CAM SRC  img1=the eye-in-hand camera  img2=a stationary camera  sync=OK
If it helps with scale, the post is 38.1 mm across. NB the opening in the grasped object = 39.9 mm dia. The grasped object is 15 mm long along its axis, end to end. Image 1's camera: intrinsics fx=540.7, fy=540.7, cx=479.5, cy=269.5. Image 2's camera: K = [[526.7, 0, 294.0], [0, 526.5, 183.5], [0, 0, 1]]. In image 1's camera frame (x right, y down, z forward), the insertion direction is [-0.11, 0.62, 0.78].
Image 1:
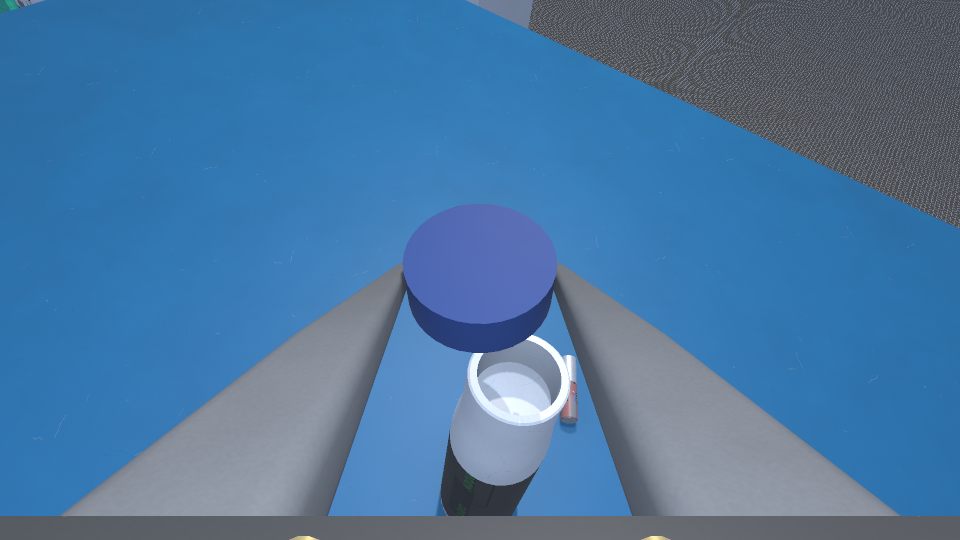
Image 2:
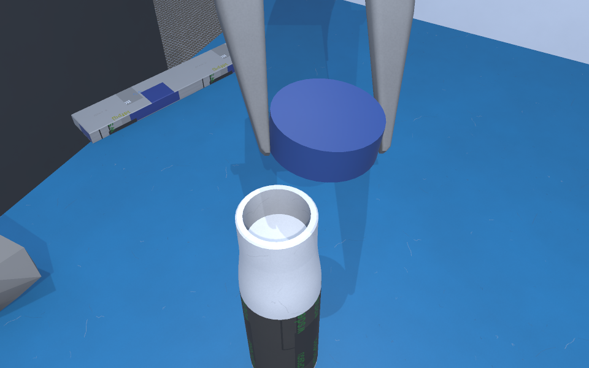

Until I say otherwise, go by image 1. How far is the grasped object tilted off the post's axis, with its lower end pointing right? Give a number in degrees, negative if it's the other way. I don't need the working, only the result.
6
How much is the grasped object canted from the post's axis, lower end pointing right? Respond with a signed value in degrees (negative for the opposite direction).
6
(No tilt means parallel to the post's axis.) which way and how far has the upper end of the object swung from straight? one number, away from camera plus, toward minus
-2°
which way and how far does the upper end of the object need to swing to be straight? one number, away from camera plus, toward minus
+2°
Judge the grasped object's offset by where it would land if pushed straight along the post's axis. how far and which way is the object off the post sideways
19.6 mm left
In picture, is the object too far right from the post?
No
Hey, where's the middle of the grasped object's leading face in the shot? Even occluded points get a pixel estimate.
(479, 290)
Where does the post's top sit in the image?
(519, 375)
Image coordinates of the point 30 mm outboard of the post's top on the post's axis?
(534, 331)
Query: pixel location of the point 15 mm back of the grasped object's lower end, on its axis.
(479, 259)
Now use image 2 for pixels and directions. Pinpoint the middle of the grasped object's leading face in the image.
(322, 143)
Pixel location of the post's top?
(276, 214)
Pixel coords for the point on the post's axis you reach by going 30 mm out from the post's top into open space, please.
(274, 168)
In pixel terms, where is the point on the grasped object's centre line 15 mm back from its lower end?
(328, 113)
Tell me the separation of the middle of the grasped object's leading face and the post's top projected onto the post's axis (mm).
45.0 mm
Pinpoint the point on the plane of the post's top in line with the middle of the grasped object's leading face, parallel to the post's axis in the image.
(319, 216)
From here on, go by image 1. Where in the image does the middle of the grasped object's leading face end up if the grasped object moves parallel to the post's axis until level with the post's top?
(467, 363)
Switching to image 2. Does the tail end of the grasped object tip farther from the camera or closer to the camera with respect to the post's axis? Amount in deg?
Farther, 1 degree
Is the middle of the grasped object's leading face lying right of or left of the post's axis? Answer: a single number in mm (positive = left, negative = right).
-19.6
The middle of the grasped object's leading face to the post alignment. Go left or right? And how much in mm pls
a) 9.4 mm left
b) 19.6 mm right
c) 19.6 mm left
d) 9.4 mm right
c
